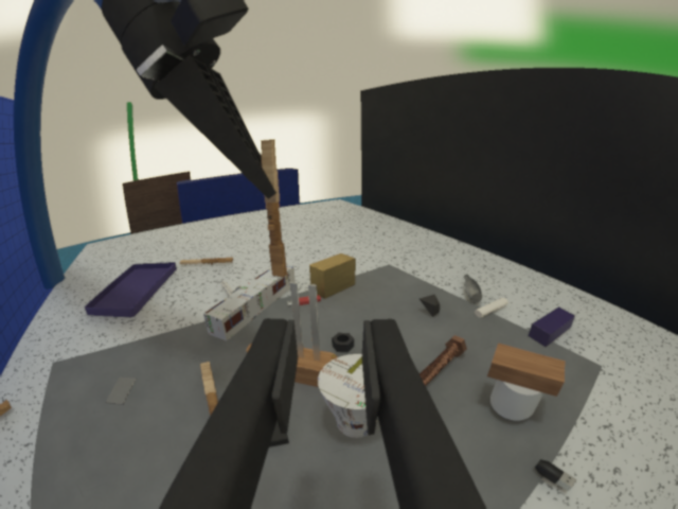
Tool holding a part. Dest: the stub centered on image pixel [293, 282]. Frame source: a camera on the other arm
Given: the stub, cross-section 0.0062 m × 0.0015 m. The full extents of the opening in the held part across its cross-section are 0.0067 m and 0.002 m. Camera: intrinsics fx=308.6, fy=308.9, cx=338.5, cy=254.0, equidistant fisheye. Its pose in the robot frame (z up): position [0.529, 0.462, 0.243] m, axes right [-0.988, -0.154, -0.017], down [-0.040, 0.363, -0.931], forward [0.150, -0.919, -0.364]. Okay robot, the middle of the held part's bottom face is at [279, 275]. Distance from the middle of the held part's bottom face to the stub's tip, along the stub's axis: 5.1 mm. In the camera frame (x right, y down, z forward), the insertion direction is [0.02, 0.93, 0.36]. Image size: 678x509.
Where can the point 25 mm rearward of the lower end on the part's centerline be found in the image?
[276, 243]

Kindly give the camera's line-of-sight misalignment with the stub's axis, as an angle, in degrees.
64

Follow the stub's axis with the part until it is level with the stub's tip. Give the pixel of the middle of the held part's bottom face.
[280, 281]

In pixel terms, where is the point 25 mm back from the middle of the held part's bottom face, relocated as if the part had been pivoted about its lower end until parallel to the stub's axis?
[276, 243]

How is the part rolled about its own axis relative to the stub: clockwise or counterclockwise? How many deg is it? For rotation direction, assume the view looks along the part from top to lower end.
Hard to tell from this view: somewhere between 19° clockwise and 17° counterclockwise. A closer look or another angle would help.

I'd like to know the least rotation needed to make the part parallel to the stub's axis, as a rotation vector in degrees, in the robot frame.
[1, -1, 0]

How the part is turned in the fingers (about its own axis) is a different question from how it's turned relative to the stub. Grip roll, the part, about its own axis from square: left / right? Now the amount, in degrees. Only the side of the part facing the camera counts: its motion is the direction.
Hard to tell from this view: probably between 47° left and 11° left. A closer look or another angle would help.

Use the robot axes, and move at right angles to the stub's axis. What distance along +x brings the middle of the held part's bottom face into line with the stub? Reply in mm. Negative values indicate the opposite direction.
-11

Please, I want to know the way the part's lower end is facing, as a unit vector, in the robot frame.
[-0.01, -0.01, -1.00]

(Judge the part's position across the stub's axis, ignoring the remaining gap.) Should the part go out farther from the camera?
No

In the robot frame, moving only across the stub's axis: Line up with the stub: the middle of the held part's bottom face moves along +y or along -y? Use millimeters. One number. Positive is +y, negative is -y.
1

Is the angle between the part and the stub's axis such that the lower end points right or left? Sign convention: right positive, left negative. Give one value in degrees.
1

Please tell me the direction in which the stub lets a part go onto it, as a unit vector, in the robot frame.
[0.00, 0.00, -1.00]
